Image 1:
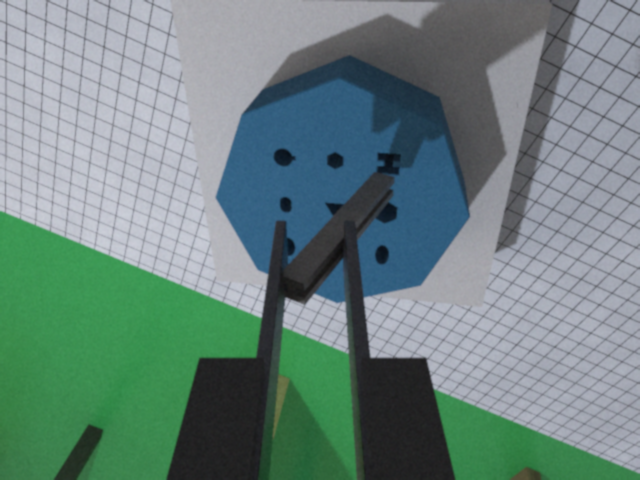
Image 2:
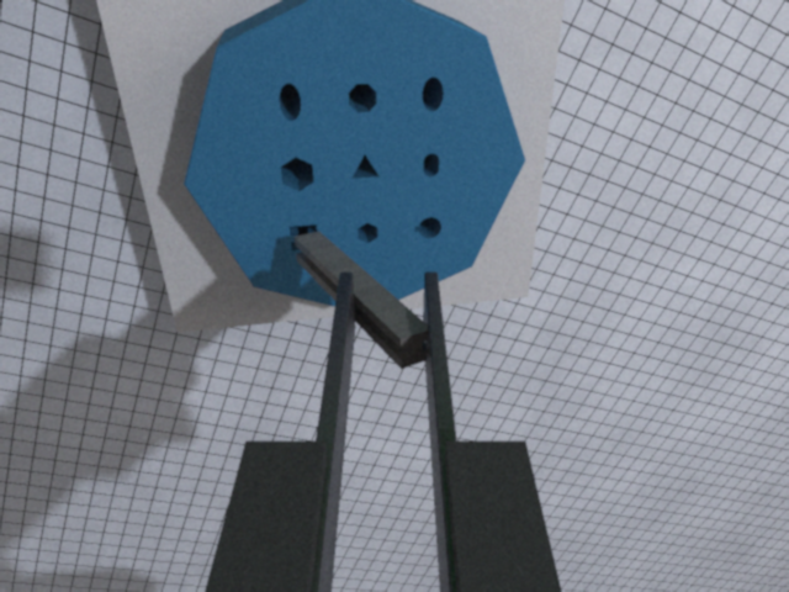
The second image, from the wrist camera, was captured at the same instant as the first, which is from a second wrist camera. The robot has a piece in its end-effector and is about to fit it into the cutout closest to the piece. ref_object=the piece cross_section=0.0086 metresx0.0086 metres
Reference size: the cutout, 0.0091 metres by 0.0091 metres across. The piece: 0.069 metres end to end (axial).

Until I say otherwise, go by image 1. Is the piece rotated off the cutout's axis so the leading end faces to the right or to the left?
right
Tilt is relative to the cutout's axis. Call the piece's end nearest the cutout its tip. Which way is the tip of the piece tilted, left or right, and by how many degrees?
Right, 19 degrees
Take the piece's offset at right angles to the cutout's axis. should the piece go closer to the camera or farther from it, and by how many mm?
closer to the camera, 3 mm
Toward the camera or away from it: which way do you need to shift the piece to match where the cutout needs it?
Toward
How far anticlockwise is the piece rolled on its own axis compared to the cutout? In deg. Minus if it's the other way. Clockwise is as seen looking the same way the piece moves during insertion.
-1
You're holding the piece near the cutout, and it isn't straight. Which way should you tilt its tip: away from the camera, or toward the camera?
away
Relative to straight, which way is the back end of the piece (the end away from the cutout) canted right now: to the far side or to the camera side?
Far side
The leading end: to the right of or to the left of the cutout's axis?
left
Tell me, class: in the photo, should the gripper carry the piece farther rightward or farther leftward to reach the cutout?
It should carry it farther rightward.
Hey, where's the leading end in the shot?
(383, 183)
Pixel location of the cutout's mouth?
(388, 164)
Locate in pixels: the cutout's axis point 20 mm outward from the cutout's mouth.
(386, 187)
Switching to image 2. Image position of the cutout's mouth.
(303, 238)
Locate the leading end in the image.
(308, 246)
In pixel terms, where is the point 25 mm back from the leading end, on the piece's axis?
(340, 276)
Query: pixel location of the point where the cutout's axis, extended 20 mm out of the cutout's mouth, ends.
(306, 266)
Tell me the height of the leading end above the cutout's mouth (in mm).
12
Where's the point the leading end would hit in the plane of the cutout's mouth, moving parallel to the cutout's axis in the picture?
(306, 230)
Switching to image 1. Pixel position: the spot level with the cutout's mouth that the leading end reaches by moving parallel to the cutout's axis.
(385, 170)
